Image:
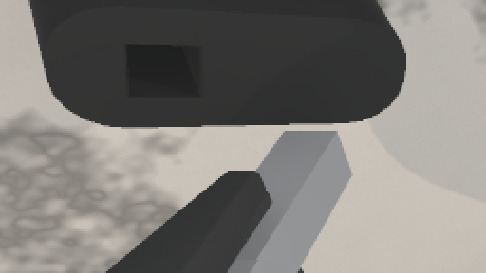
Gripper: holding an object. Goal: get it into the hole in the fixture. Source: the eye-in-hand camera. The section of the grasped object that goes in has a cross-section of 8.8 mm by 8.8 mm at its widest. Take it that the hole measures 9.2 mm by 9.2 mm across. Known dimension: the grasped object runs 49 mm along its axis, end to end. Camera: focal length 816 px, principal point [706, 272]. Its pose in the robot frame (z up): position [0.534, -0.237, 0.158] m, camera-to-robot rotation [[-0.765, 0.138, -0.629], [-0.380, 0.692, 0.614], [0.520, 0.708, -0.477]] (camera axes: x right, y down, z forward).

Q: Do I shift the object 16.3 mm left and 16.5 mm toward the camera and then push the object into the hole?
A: Not yet. Swing the object's back end 32 degrees right and 12 degrees away from the camera, pivoting on its leading end. Twist it 22 degrees clockwise, as seen from its back end. Then make that move, and push it straight in.
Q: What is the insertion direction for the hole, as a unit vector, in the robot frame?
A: [0.00, 0.00, -1.00]
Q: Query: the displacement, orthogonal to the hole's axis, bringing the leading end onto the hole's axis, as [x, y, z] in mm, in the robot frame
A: [20.6, -10.6, 0.0]
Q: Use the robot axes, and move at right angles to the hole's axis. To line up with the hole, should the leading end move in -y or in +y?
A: -y
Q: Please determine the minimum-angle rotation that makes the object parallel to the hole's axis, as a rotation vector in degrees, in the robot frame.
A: [0, -34, 0]
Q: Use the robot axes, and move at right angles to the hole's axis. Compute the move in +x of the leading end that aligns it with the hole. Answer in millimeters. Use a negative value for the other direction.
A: 20.6
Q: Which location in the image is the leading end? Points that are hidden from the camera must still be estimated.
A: [319, 152]
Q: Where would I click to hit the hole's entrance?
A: [165, 73]
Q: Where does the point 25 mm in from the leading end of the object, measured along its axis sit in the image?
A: [258, 247]
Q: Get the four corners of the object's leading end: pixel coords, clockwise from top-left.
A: [284, 130], [337, 130], [352, 174], [302, 174]
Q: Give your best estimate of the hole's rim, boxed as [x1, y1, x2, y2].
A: [126, 45, 200, 98]
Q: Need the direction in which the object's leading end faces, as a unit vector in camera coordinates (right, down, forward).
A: [0.00, -0.67, 0.75]
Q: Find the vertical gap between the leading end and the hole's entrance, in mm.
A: 7.0 mm
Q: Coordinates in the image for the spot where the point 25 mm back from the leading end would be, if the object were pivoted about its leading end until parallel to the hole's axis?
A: [367, 256]
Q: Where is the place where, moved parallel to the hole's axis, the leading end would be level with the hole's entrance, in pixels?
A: [307, 127]
